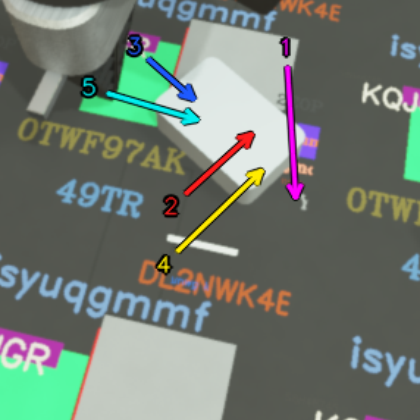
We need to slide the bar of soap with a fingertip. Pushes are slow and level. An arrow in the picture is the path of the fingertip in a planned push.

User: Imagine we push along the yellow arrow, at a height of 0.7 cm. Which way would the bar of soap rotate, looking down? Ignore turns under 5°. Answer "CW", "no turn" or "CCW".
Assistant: CCW
